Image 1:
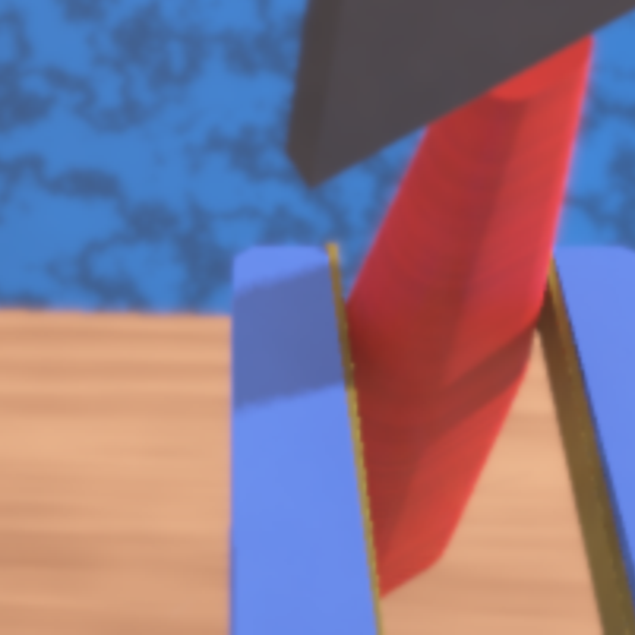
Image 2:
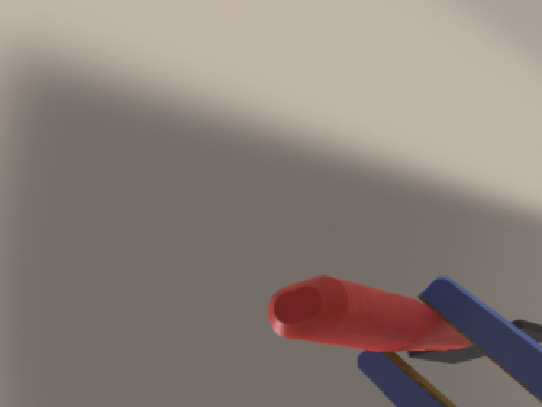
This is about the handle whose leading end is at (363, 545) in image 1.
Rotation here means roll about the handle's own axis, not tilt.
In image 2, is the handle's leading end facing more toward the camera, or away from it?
Toward

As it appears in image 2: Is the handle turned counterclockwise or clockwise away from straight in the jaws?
Clockwise
